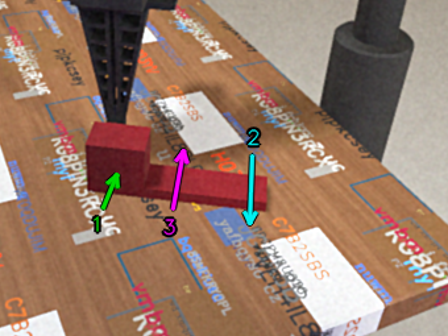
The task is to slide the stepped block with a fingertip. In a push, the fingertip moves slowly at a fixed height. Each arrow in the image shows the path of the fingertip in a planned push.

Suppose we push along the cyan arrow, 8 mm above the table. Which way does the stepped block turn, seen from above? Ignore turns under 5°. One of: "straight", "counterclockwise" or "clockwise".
clockwise
